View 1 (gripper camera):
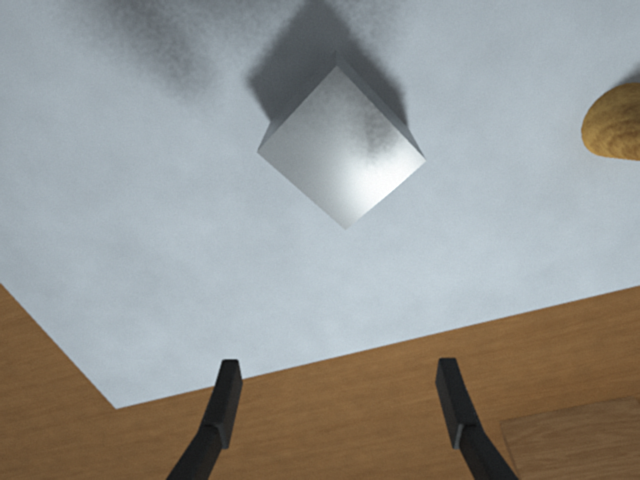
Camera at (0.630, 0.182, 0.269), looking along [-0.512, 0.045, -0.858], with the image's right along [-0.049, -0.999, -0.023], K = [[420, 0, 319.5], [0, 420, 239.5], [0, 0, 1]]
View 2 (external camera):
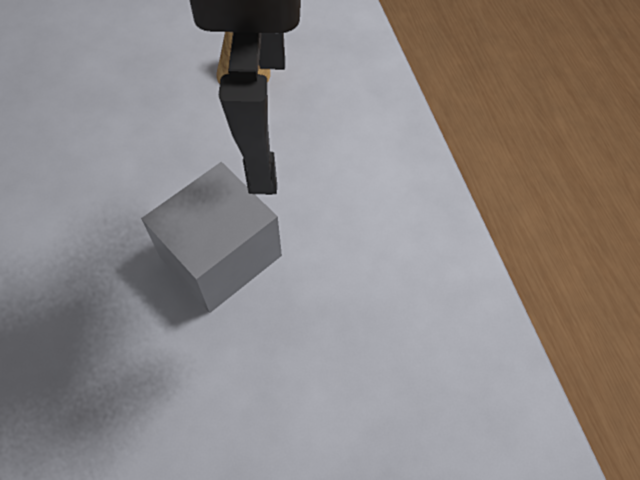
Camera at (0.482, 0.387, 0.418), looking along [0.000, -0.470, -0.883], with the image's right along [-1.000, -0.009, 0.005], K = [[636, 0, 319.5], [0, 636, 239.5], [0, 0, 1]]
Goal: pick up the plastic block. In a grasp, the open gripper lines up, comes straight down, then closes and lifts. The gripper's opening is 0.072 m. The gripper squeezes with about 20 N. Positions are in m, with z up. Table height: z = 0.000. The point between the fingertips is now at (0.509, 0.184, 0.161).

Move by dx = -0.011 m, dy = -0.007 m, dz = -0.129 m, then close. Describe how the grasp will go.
The fingers miss it, and close on air.
